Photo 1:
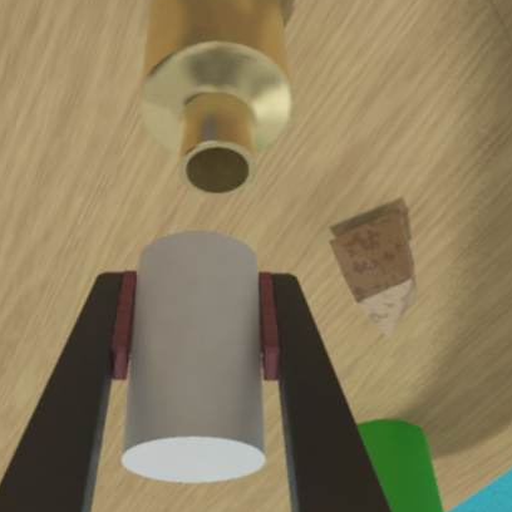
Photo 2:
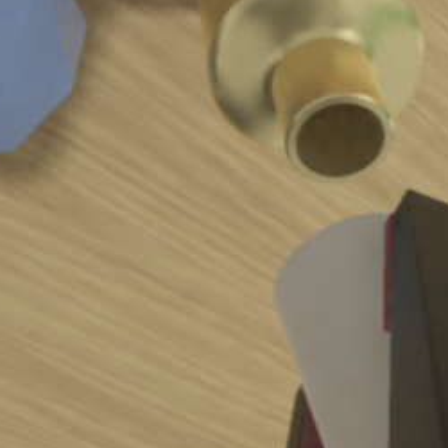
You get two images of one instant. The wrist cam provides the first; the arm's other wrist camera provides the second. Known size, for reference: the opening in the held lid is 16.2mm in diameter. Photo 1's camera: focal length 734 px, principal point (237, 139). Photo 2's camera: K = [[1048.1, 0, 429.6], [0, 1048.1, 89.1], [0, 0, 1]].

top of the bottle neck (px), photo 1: (217, 170)
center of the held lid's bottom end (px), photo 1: (198, 262)
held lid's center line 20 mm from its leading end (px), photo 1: (195, 378)
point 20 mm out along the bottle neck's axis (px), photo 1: (218, 250)
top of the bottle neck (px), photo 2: (340, 140)
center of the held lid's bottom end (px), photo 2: (355, 275)
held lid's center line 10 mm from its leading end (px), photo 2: (383, 338)
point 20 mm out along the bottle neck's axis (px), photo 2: (368, 235)
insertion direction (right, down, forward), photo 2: [-0.24, -0.53, 0.82]
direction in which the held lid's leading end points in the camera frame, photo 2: [-0.36, -0.57, 0.74]
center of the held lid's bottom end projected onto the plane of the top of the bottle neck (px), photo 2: (324, 159)
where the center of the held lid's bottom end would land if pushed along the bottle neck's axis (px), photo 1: (199, 166)
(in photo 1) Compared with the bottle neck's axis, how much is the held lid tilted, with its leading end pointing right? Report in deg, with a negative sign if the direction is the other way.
1
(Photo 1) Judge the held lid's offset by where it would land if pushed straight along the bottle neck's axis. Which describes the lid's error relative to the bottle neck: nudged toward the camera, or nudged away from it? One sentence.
It's nudged toward the camera.
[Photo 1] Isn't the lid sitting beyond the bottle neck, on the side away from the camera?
No
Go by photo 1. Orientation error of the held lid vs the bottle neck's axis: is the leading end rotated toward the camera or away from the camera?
toward
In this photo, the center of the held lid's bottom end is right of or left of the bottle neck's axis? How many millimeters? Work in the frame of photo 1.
3.5 mm left
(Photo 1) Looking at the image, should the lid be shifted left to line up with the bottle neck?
No
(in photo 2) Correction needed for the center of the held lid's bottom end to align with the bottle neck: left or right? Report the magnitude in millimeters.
2.8 mm right
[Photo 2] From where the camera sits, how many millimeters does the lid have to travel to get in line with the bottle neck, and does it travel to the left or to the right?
2.8 mm, to the right
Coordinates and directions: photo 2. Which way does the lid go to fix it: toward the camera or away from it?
Toward the camera, 2.3 mm.
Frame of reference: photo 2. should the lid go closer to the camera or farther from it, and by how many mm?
closer to the camera, 2.3 mm
